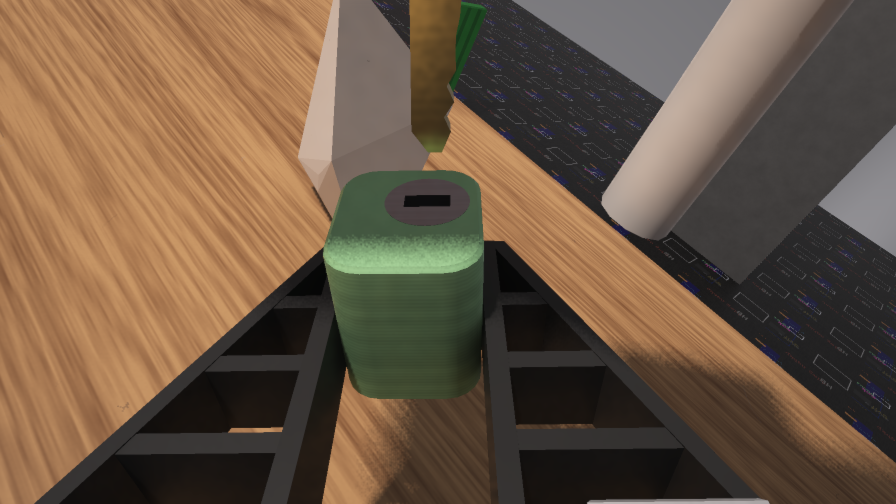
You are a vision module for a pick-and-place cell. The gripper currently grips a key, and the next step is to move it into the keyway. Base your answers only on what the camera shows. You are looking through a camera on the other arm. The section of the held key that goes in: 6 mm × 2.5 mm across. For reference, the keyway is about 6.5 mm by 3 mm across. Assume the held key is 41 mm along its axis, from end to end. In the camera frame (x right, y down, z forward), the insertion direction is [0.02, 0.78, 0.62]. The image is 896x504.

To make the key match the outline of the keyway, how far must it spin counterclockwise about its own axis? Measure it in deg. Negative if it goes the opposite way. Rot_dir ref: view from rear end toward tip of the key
-3
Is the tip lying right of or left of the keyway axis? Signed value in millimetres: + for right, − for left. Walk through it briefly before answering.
Tip at [434, 147], keyway at [427, 201]
Gap along the axis ≈ 8.3 mm
Pushed straight in, it lands at [437, 200]
Its miss has a component of 9.8 px right
Scale that way ≈ 7.1 px/mm
Offset = 9.8 / 7.1 = 1.4 mm
Answer: 1.4
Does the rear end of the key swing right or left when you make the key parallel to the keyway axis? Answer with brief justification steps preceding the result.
Tip at [434, 147]
10 mm back along its center line: [436, 74]
If it were straight, that would be at [431, 72]
The difference has a component of 4.4 px right
At about 8.36 px/mm, that's 4.4 / 8.36 = 0.5 mm
Its rear end leans asin(0.5 / 10) = 3° that way, so its tip points left
Answer: left
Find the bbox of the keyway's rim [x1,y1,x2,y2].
[403, 195, 450, 207]
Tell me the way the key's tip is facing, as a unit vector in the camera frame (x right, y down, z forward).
[-0.03, 0.75, 0.66]
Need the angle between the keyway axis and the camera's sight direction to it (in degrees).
57
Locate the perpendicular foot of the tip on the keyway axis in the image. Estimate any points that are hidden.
[424, 147]
